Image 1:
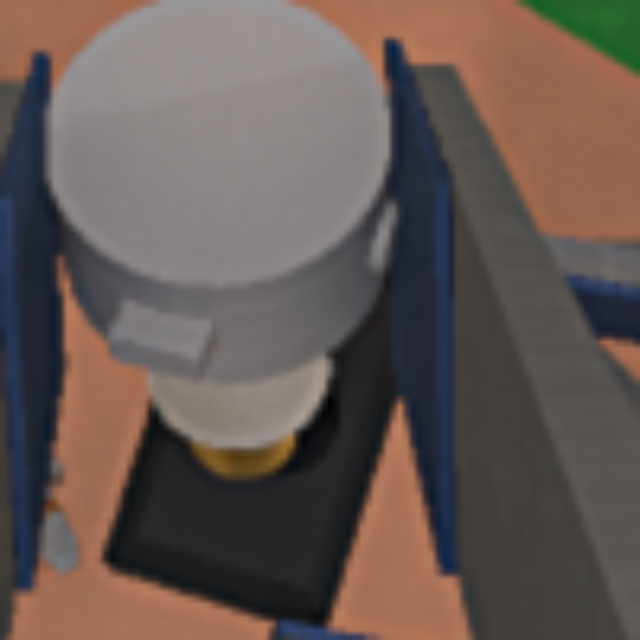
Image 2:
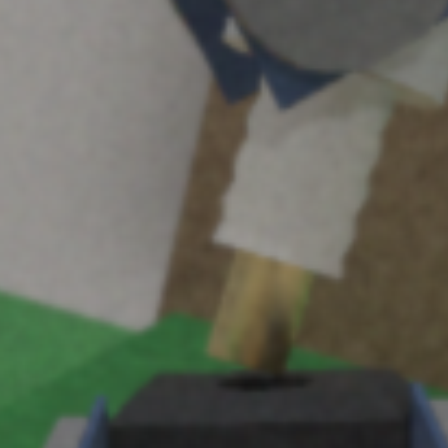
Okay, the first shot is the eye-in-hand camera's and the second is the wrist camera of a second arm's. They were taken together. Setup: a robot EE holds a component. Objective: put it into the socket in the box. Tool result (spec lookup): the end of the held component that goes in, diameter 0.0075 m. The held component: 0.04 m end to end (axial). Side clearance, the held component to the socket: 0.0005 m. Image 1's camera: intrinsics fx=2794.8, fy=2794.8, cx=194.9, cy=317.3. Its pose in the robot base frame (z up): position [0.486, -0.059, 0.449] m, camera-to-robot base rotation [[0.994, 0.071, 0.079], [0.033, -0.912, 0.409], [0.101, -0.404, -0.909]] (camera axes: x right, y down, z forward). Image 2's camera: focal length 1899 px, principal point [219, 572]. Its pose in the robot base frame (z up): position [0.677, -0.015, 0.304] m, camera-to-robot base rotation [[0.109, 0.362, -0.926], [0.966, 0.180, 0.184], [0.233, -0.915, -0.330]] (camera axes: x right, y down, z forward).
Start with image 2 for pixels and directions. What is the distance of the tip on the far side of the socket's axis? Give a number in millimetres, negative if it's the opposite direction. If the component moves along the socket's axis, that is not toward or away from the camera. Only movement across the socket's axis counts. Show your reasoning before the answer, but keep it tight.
Tip at [244, 364], socket at [266, 382]
Gap along the axis ≈ 1.4 mm
Pushed straight in, it lands at [245, 379]
Its miss has a component of 3.8 px away from the camera
Scale that way ≈ 1.76 px/mm
Offset = 3.8 / 1.76 = 2.2 mm
Answer: 2.2
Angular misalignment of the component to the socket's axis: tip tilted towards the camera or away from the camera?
towards
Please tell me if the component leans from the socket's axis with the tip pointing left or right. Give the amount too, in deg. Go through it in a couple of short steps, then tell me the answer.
Tip at [244, 364]
20 mm back along its center line: [308, 153]
If it were straight, that would be at [235, 144]
The difference has a component of 72.6 px right
At about 11.02 px/mm, that's 72.6 / 11.02 = 6.6 mm
Its back end leans asin(6.6 / 20) = 19° that way, so its tip points left
Answer: left, 19 degrees
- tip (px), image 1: [243, 432]
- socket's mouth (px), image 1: [277, 414]
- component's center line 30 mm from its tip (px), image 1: [224, 219]
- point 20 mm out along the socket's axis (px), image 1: [278, 378]
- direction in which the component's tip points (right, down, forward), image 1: [0.05, 0.48, 0.88]
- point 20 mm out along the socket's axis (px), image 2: [257, 160]
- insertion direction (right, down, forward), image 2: [0.05, 0.96, 0.26]
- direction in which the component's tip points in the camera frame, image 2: [-0.29, 0.94, 0.16]
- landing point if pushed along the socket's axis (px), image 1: [243, 435]
